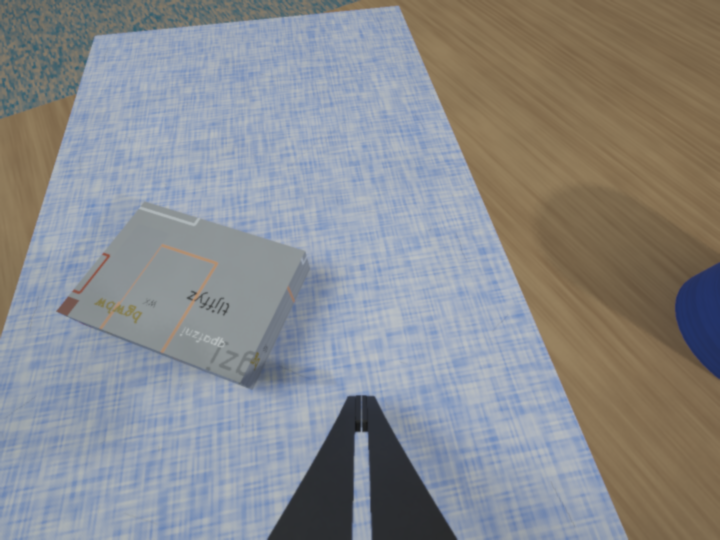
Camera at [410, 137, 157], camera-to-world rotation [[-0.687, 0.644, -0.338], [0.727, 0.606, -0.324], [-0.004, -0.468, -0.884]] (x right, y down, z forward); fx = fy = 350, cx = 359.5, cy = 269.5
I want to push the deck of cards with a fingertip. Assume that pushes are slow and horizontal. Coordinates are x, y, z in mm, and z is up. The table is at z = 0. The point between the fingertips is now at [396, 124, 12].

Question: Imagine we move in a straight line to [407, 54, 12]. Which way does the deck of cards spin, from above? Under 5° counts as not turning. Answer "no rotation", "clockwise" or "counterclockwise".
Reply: no rotation
